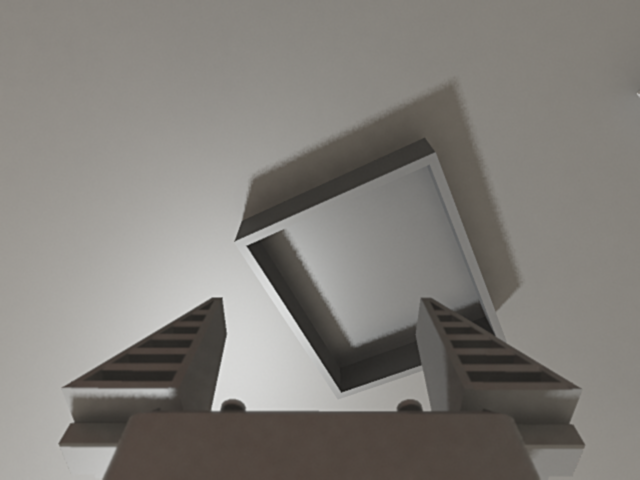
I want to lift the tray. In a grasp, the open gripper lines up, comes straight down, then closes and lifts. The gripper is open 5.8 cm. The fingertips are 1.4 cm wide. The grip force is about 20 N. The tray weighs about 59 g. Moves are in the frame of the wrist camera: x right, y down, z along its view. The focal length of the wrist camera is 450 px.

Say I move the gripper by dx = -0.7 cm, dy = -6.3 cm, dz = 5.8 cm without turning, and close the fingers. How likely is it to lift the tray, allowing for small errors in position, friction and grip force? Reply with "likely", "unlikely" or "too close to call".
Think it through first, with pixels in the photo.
Open fingertips: (238, 146) and (373, 146)
Their height above the table: 1.6 cm
Way in: clear.
Between the pads: nothing. They close 0.6 cm to the side of it.
Answer: unlikely

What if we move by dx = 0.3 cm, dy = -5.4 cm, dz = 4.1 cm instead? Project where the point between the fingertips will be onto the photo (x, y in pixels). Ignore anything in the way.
(328, 159)

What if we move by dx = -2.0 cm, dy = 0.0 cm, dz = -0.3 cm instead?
(252, 317)

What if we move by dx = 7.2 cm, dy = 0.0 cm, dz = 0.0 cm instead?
(562, 316)

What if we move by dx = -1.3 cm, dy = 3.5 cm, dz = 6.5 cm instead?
(292, 371)
